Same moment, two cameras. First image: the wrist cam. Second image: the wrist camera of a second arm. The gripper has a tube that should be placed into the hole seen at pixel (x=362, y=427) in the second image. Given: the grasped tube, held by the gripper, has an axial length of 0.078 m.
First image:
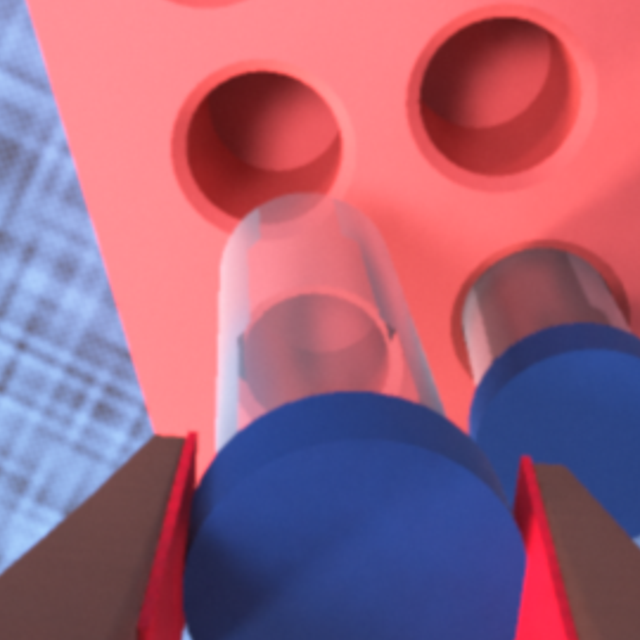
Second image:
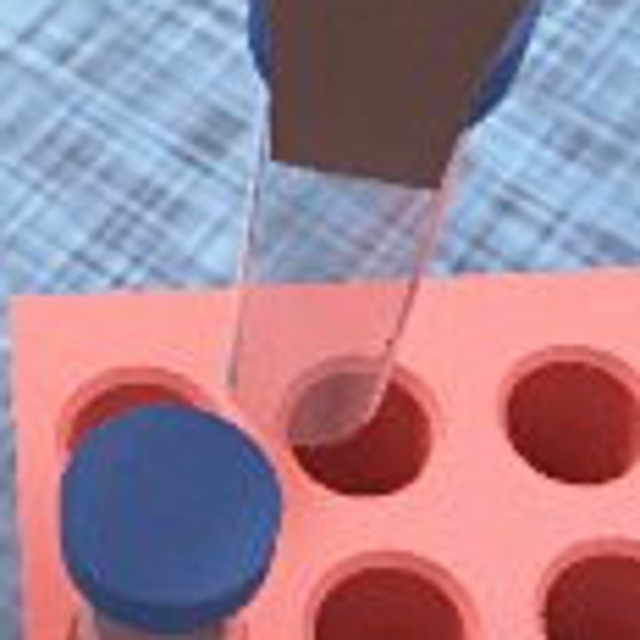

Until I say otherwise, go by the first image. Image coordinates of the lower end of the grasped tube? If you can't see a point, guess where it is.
[305, 273]
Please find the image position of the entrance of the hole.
[263, 152]
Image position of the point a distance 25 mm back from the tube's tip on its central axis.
[316, 342]
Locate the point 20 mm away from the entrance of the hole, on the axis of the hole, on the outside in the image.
[253, 188]
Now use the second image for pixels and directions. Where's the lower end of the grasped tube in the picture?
[304, 376]
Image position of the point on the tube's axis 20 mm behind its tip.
[322, 301]
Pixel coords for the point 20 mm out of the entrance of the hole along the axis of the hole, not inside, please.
[384, 354]
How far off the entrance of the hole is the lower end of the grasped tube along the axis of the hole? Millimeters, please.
21.7 mm
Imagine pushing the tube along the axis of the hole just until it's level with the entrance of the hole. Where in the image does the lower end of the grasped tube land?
[287, 455]
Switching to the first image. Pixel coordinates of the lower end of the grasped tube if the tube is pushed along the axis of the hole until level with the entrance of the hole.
[310, 225]
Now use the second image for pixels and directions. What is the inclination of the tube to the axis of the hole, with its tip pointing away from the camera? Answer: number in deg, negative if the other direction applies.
+5.0
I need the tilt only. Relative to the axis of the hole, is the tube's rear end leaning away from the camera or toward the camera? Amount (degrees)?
5.0° toward
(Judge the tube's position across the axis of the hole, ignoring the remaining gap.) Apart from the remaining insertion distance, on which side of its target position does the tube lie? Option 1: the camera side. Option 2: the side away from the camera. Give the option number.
1
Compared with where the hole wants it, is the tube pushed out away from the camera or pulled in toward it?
Pulled in
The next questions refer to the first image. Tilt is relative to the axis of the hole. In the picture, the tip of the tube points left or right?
left
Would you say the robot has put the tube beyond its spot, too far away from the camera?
Yes
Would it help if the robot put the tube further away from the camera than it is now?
No
